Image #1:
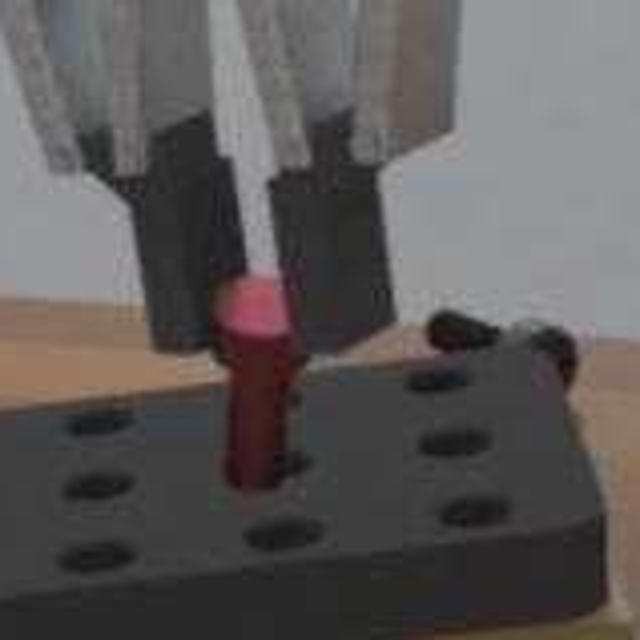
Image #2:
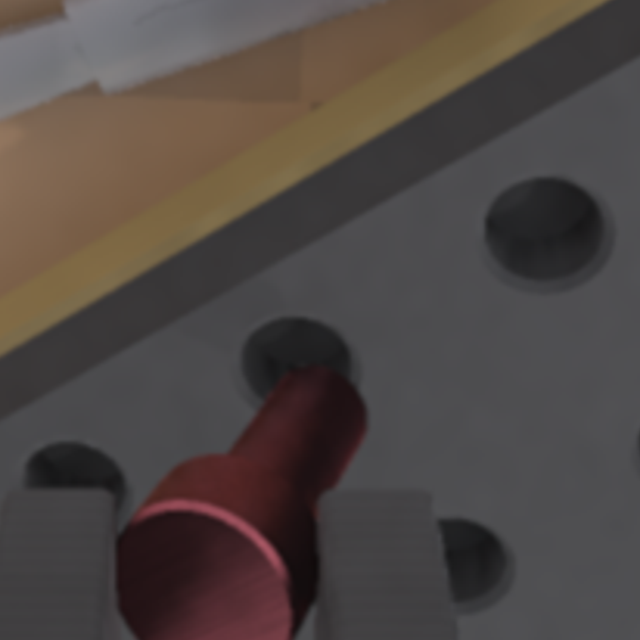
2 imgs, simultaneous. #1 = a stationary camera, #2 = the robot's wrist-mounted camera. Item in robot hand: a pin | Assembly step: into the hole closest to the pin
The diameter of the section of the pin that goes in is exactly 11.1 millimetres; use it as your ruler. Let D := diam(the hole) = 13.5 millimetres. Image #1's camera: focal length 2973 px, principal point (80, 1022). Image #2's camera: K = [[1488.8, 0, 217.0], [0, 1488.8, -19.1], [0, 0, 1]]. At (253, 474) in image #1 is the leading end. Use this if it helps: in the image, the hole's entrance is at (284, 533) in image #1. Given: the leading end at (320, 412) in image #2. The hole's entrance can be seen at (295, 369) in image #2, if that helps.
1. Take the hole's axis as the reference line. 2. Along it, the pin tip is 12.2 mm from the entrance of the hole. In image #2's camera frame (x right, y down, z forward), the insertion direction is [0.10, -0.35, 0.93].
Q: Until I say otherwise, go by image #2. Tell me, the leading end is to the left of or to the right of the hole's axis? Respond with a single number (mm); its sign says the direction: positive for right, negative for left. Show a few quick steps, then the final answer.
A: Leading end at (320, 412), hole at (295, 369)
Gap along the axis ≈ 12.2 mm
Pushed straight in, it lands at (323, 347)
Its miss has a component of 26.4 px right
Scale that way ≈ 8.45 px/mm
Offset = 26.4 / 8.45 = 3.1 mm
Answer: 3.1
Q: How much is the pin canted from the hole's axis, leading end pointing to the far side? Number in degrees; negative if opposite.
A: 8
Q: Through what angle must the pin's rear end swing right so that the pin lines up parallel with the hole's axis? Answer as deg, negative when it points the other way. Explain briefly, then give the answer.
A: Leading end at (320, 412)
30 mm back along its center line: (222, 561)
If it were straight, that would be at (309, 615)
The difference has a component of 90.2 px left
At about 10.89 px/mm, that's 90.2 / 10.89 = 8.3 mm
Its rear end leans asin(8.3 / 30) = 16° that way, so its leading end points right
Answer: 16
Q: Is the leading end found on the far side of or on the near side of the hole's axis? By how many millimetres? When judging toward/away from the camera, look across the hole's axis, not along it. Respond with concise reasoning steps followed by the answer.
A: Image #2: leading end at (320, 412), hole at (295, 369)
Image #1: leading end at (253, 474), hole at (284, 533)
Let g be the gap along the axis, d the offset away from image #2's camera, and s the offset to the right in image #2
s ≈ 3.1 mm
In image #2 it looks 4.3 mm out along the axis: 0.58 g + 0.82 d - 0.01 s = 4.3
In image #1 it looks 11.0 mm out along the axis: 0.92 g + 0.31 d + 0.23 s = 11.0
Solving: g = 12.3 mm, d = -3.4 mm
Answer: 3.4 mm to the near side
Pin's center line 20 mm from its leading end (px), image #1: (259, 382)
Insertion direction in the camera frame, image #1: [0.13, 0.84, 0.52]
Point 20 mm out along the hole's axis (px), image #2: (286, 481)
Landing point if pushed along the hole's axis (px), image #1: (260, 538)
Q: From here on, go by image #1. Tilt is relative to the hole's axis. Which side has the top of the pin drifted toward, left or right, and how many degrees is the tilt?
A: Right, 8°
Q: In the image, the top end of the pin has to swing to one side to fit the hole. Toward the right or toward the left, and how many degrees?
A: Toward the left, 8°
